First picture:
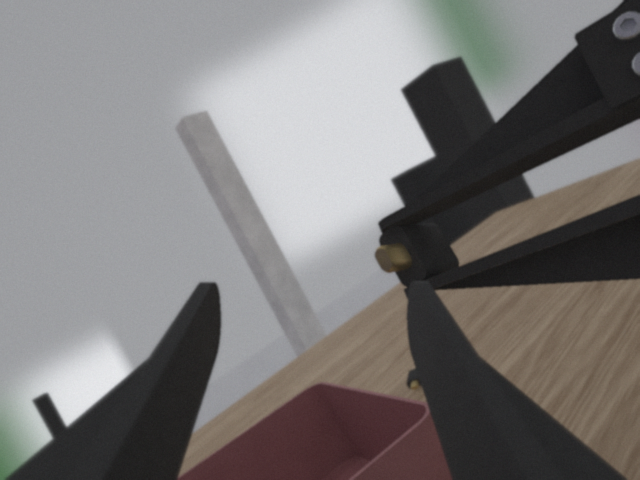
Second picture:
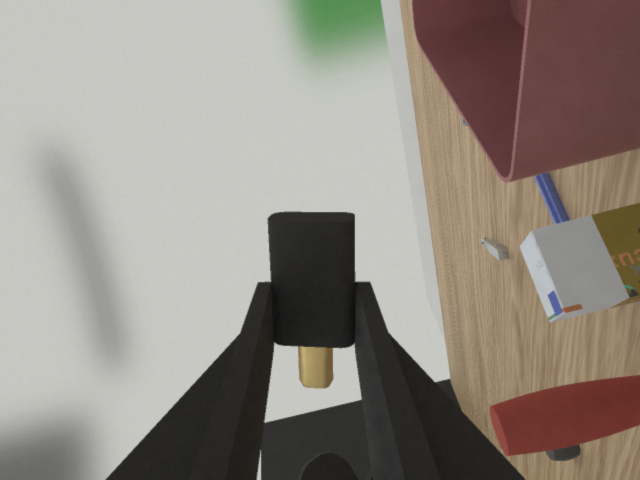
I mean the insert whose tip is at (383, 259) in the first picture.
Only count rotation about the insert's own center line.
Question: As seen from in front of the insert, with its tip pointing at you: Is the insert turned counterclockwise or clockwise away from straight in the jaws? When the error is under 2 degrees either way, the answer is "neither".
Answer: counterclockwise
